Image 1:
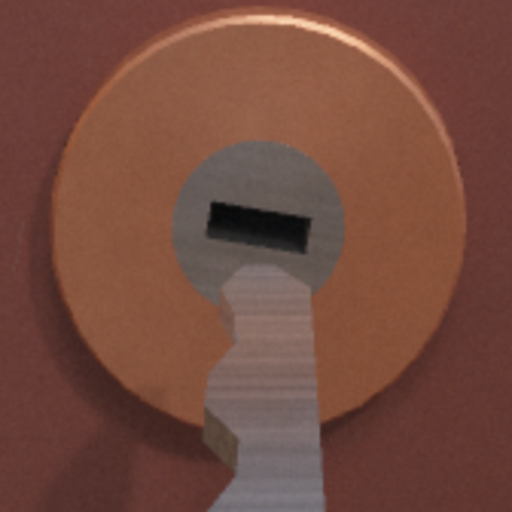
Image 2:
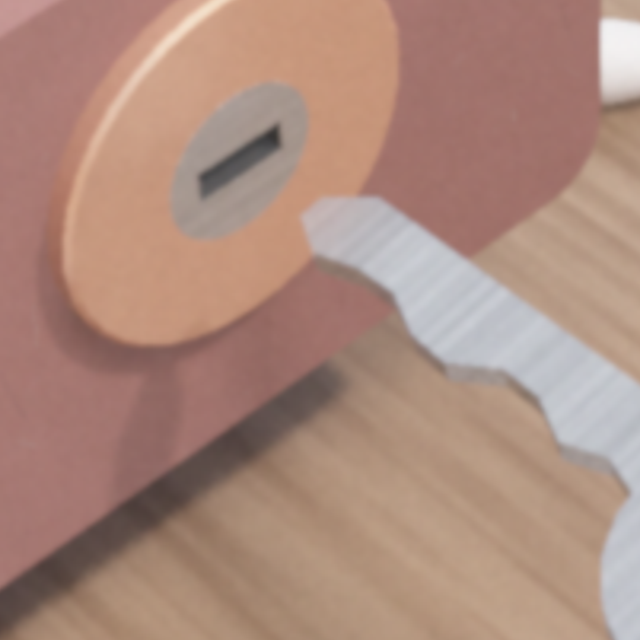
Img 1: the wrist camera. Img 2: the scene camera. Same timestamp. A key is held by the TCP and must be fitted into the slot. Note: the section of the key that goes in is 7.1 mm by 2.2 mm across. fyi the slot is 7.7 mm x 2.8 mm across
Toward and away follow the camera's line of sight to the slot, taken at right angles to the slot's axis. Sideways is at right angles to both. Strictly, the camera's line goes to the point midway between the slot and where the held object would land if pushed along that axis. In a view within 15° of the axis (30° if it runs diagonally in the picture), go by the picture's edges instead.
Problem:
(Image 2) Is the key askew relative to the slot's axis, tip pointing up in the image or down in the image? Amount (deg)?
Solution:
1 deg down
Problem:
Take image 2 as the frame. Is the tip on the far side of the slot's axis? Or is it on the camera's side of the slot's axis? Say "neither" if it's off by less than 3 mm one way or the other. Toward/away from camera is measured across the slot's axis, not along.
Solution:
neither
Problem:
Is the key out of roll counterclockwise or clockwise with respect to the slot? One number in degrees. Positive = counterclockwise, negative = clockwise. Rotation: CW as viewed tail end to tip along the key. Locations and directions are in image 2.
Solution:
+9
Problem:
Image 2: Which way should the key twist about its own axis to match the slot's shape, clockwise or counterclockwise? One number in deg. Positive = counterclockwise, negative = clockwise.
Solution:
-9
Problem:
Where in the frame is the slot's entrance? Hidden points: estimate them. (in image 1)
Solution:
(258, 227)
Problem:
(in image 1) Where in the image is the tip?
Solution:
(258, 280)
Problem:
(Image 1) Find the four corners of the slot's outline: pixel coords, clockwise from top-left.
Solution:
(211, 200), (312, 217), (305, 254), (204, 237)
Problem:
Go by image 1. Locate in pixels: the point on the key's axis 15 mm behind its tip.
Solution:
(259, 407)
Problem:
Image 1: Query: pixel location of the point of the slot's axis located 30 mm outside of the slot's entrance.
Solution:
(248, 482)
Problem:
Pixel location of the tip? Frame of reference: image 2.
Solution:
(314, 216)
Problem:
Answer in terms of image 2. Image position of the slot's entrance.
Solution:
(239, 161)
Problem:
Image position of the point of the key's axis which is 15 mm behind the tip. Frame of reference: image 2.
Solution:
(466, 328)
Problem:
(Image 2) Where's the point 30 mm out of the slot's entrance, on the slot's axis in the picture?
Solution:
(537, 390)
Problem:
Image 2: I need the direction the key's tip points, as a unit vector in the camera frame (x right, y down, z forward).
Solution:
[-0.66, -0.49, 0.57]
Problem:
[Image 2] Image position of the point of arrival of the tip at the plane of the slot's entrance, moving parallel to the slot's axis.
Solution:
(241, 160)
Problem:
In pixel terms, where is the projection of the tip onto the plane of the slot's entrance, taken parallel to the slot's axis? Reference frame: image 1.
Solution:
(260, 227)
